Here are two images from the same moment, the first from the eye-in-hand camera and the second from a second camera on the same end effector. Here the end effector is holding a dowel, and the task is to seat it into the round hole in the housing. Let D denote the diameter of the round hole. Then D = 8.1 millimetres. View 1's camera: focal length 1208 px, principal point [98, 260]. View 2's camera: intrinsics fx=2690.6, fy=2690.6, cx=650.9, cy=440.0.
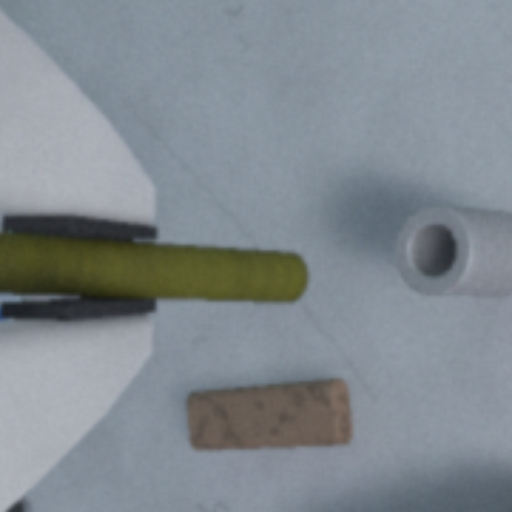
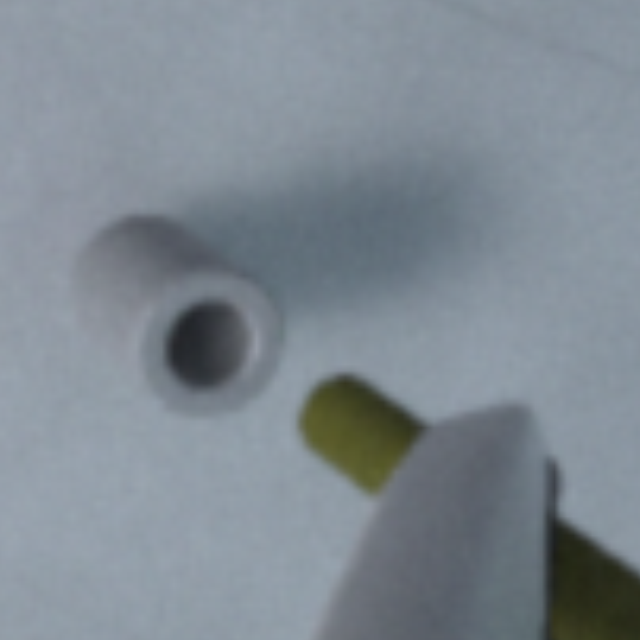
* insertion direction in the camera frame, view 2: [-0.48, -0.32, 0.81]
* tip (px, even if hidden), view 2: [336, 414]
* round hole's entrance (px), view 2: [212, 345]
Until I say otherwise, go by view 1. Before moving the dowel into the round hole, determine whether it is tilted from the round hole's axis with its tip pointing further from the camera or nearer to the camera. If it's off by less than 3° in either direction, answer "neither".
neither
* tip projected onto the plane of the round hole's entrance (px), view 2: [194, 299]
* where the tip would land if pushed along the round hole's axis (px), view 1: [429, 281]
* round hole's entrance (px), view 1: [431, 250]
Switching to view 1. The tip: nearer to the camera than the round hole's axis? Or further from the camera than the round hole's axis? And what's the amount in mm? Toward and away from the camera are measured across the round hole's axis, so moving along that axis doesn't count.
0.1 mm further
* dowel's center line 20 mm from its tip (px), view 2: [454, 501]
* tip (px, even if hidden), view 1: [292, 277]
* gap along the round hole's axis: 31.8 mm
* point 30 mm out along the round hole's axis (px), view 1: [302, 243]
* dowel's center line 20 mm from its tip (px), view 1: [182, 272]
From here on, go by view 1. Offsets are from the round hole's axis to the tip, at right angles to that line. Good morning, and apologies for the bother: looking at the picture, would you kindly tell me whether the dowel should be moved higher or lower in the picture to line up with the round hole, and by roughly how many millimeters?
Higher, by 4.7 mm
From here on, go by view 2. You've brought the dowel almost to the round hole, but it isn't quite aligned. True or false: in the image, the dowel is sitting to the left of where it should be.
True
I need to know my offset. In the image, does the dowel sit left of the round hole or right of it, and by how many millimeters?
Left of it, 1.3 mm
